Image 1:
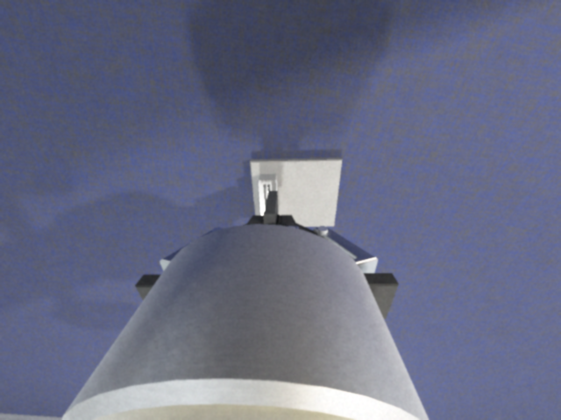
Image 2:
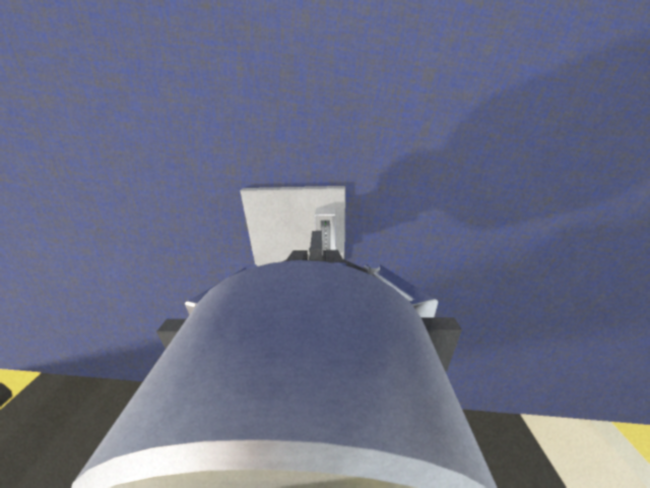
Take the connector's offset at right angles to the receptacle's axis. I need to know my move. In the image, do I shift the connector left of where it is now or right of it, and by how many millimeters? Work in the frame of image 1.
Left of it, 4 mm

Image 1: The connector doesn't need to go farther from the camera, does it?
Yes, it does.

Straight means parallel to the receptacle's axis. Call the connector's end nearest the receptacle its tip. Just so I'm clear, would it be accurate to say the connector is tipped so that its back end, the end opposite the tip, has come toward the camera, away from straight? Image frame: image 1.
No

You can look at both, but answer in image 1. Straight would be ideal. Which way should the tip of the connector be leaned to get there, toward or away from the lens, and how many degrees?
Away from the lens, 5°

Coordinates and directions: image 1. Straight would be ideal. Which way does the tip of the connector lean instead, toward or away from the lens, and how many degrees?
Toward the lens, 5°
